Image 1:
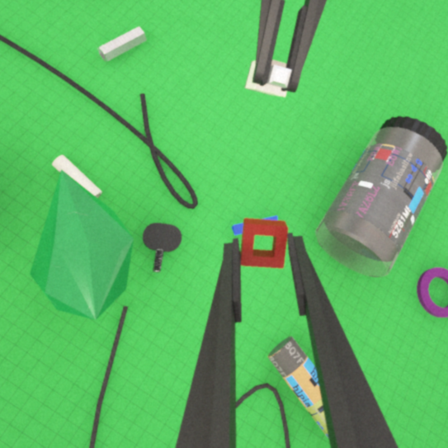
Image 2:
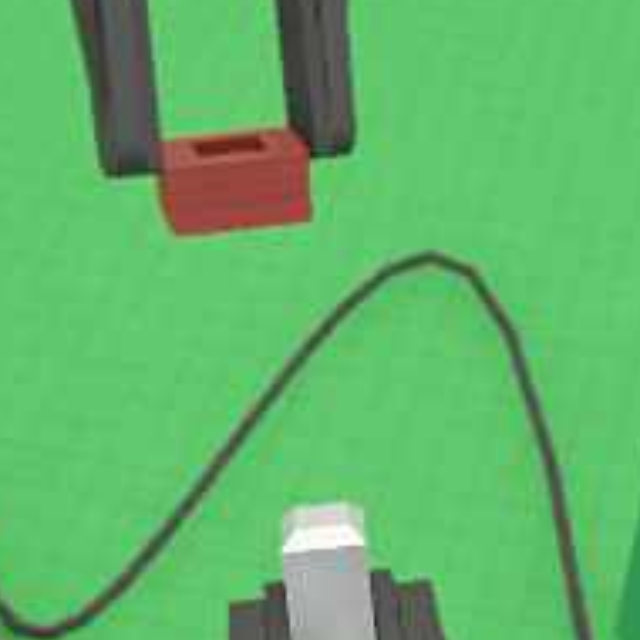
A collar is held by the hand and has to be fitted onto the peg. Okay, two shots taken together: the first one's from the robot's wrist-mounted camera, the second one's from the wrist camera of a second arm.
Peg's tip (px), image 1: (280, 76)
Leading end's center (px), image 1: (262, 239)
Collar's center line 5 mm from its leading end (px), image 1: (263, 243)
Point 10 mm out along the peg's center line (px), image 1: (285, 75)
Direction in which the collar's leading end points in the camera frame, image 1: [-0.10, -0.14, 0.99]
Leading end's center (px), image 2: (234, 213)
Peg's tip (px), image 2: (321, 516)
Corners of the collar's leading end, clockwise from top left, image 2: (157, 205), (291, 190), (315, 222), (172, 239)
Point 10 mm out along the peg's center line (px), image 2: (309, 412)
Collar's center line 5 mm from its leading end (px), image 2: (230, 173)
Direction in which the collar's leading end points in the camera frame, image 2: [0.07, 0.97, 0.23]
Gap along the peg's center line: 11.3 mm
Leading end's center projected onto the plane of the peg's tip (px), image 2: (244, 303)
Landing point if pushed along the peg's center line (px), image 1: (259, 231)
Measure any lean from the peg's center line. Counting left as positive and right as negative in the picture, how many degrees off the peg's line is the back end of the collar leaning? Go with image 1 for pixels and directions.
2°
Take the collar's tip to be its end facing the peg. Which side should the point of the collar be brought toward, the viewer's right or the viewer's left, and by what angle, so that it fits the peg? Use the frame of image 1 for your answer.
The viewer's left, 2°
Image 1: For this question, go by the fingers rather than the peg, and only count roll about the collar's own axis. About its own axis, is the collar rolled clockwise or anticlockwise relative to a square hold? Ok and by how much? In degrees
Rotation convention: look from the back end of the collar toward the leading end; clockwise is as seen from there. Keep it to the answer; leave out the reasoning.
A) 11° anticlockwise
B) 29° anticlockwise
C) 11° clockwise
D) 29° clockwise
C
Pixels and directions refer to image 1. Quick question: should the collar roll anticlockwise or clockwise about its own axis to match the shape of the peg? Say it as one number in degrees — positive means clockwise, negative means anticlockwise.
9
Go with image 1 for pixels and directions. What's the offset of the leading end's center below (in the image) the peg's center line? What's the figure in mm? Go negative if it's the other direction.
64.2
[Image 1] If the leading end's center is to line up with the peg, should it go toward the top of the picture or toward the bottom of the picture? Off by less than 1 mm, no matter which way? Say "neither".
Up
